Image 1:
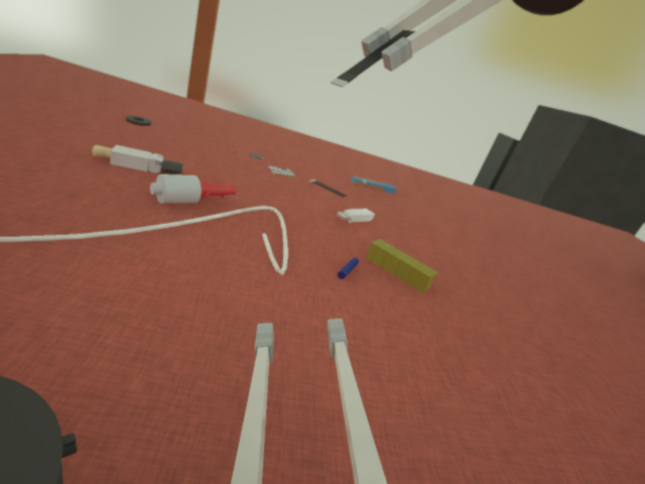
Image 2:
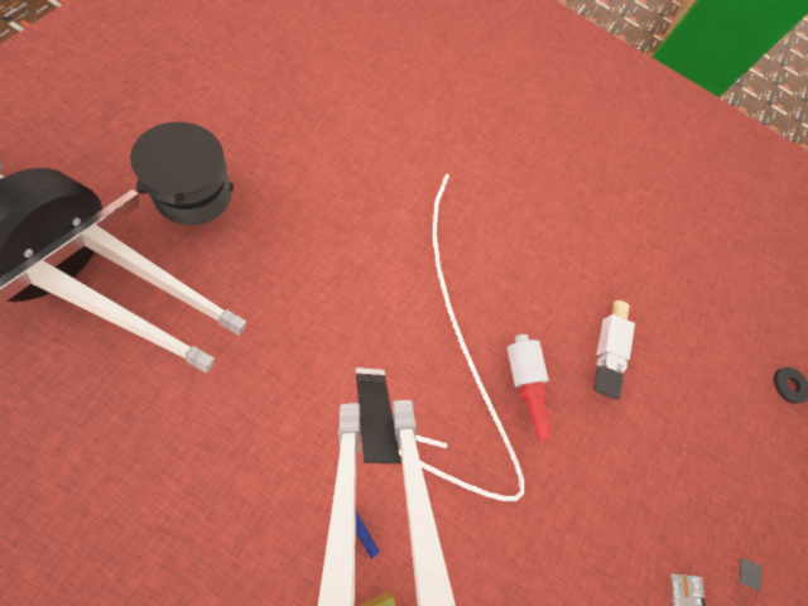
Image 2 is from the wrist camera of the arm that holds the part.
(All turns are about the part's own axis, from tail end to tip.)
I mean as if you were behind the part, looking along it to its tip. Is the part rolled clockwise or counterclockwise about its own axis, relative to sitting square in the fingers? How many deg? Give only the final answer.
clockwise, 11°
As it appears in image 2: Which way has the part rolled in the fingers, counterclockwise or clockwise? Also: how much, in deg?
clockwise, 11°
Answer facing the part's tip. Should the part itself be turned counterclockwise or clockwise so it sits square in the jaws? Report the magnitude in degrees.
clockwise, 11°
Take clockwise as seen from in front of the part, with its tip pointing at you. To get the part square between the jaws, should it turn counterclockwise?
no
